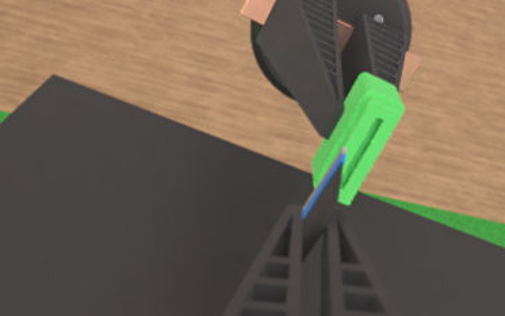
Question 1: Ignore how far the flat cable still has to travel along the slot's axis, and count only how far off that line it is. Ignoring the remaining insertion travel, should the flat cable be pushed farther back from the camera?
Yes.
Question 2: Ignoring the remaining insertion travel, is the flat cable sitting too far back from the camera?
No.
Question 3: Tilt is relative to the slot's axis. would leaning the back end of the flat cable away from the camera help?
yes
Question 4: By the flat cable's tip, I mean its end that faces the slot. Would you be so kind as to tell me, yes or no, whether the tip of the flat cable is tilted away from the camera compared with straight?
Yes
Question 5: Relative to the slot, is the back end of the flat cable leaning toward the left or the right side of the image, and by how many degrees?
Toward the left side, 7 degrees
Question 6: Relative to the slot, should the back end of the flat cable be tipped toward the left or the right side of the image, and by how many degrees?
Toward the right side, 7 degrees
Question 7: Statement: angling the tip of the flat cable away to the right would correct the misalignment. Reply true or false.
false
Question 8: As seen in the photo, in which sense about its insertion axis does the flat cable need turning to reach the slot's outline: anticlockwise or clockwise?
anticlockwise
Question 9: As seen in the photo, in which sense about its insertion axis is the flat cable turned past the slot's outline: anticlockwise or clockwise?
clockwise
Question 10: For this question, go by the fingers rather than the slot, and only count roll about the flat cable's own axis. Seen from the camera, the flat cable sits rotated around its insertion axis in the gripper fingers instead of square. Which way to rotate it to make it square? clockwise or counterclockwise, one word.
counterclockwise
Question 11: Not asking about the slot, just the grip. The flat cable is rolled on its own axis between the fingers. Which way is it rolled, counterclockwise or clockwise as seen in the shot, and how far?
Clockwise, 24°
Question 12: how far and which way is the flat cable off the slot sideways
13.2 mm left
